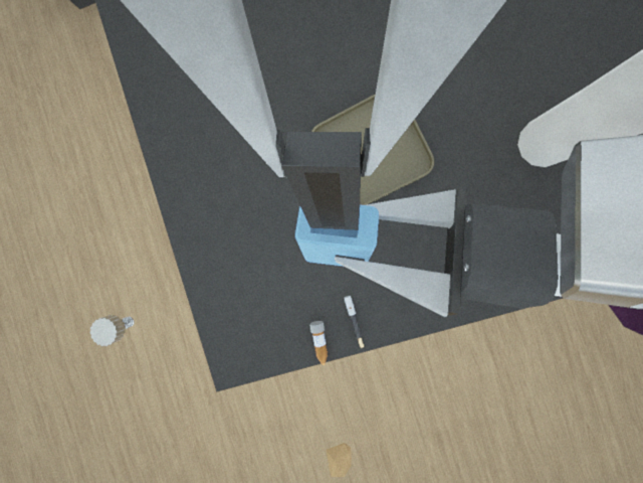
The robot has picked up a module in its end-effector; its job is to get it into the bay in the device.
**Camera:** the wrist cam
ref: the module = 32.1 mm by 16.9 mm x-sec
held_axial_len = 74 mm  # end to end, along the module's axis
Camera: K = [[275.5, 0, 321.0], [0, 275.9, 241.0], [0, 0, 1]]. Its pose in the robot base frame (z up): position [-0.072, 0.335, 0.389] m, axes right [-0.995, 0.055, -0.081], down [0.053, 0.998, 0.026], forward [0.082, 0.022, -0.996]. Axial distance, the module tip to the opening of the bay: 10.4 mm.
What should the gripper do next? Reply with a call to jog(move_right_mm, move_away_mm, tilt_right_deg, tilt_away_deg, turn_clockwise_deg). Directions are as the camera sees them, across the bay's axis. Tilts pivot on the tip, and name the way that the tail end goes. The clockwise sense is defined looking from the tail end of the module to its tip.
jog(0.0, -0.4, 4, -1, 2)

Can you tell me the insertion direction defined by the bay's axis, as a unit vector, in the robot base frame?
[0.04, 0.32, -0.95]

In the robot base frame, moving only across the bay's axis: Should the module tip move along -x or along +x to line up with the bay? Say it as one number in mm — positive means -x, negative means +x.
-0.1

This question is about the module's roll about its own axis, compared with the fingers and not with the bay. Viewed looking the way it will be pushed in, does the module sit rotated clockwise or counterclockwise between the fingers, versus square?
clockwise

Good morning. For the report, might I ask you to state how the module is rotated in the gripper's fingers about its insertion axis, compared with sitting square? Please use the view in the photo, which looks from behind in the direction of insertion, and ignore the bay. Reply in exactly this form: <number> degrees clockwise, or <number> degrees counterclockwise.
5 degrees clockwise

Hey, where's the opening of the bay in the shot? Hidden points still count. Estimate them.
[335, 223]

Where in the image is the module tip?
[335, 217]

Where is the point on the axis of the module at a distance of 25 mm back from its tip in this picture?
[331, 200]

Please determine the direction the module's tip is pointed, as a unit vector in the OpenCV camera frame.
[0.12, 0.31, 0.94]

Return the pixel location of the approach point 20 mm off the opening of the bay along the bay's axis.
[334, 212]

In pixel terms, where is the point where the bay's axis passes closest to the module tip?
[335, 218]

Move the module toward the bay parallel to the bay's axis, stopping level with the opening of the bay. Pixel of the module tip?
[335, 222]
